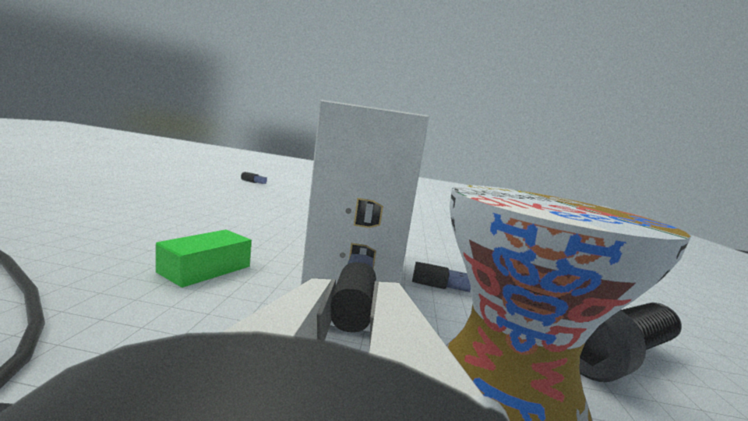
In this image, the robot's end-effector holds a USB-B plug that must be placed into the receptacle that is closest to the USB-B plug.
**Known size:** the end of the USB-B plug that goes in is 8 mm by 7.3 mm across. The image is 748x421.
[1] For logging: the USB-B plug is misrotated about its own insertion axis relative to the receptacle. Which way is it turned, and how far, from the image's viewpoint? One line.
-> counterclockwise 7 degrees

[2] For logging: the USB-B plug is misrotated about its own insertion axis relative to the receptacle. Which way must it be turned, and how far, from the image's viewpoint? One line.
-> clockwise 7 degrees

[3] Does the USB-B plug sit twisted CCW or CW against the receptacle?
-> It sits twisted 7° CCW.

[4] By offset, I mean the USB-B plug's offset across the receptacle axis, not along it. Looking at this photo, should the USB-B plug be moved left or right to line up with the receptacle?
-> It should be moved left.

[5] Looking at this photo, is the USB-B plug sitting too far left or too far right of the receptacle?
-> It's sitting too far right.
